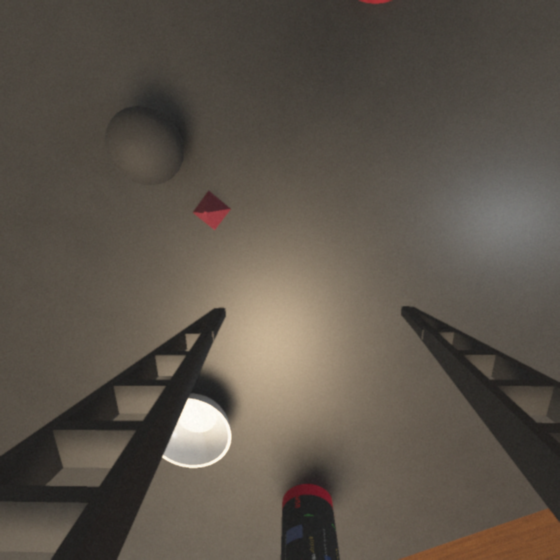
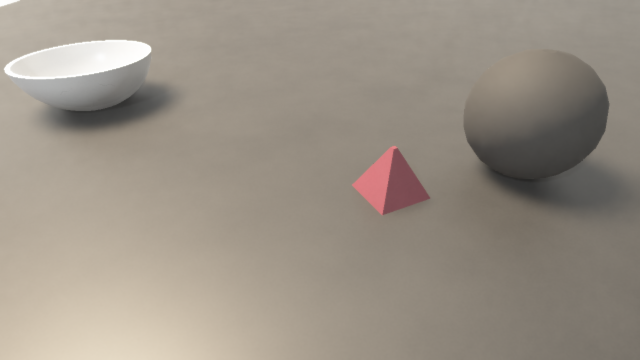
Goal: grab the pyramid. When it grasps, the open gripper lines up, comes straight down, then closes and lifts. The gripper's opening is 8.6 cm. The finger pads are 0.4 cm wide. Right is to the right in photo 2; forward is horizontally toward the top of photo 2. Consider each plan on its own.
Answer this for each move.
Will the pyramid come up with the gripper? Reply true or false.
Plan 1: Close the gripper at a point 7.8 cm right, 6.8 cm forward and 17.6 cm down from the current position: false
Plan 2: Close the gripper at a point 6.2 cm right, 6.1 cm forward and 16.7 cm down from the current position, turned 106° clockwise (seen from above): false
